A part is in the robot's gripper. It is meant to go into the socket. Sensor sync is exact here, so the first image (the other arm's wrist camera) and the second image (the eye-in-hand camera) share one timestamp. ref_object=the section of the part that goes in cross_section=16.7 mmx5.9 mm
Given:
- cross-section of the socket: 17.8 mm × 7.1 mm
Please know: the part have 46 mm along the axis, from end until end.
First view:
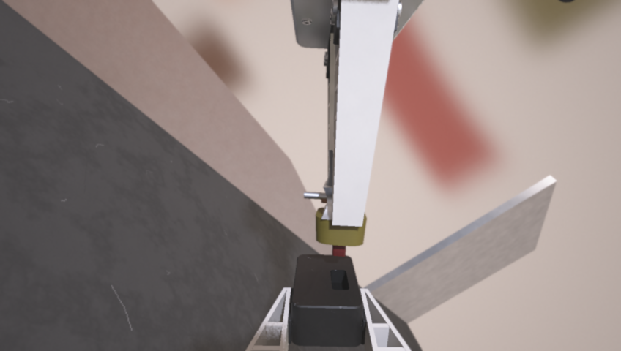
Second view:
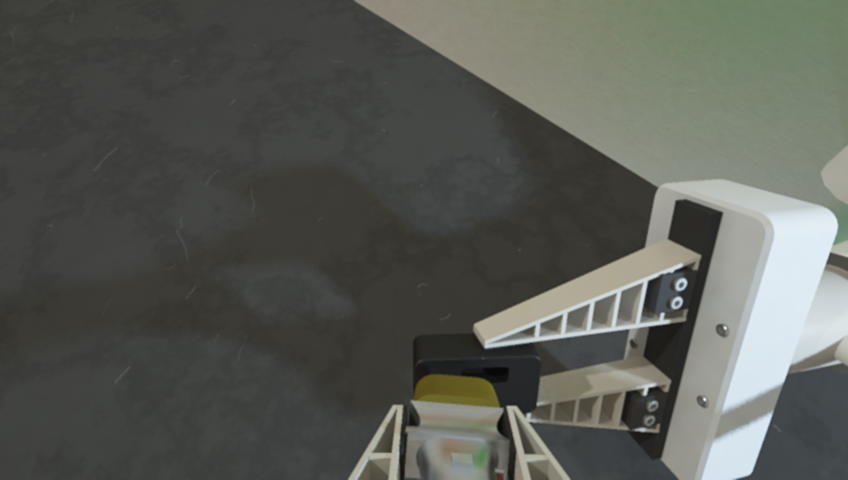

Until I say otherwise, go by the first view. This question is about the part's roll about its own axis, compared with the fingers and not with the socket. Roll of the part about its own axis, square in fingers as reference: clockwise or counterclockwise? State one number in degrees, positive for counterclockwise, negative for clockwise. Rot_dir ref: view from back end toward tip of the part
-5
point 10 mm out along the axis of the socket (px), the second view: [490, 394]
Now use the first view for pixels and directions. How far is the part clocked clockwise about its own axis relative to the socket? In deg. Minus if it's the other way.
+4
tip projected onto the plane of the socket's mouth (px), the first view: [338, 266]
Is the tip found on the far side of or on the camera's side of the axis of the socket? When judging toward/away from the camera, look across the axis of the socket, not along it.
far side
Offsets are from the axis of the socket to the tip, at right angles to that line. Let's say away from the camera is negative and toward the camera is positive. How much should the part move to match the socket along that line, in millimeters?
+12.6 mm
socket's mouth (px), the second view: [484, 375]
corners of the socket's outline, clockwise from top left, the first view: [330, 269], [345, 269], [349, 290], [332, 289]
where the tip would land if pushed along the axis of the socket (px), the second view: [450, 375]
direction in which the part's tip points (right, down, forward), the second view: [0.02, -0.33, 0.94]
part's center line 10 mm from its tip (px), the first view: [340, 229]
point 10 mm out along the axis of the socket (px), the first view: [340, 257]
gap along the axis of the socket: 7.6 mm
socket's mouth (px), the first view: [339, 279]
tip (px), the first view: [338, 250]
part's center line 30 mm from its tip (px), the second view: [457, 457]
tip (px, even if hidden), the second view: [453, 389]
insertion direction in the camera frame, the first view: [-0.01, 0.99, 0.17]
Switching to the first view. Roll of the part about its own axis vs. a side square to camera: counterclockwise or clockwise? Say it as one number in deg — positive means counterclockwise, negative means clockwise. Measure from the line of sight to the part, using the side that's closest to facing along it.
+1
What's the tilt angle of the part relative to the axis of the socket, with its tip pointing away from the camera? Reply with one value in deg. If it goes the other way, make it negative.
-5
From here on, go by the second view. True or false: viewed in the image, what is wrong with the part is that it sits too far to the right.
False
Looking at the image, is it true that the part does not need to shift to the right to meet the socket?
No
